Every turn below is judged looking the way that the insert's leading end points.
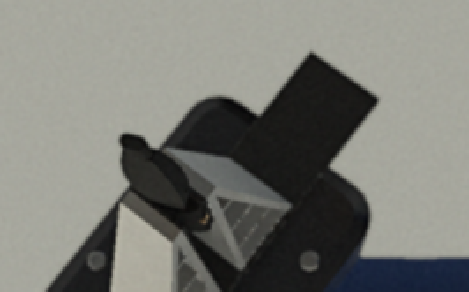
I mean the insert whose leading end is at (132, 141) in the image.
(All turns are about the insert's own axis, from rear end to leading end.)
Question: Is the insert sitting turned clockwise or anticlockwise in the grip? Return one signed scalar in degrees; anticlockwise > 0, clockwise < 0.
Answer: -23
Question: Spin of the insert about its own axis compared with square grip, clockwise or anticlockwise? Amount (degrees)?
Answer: 23 degrees clockwise
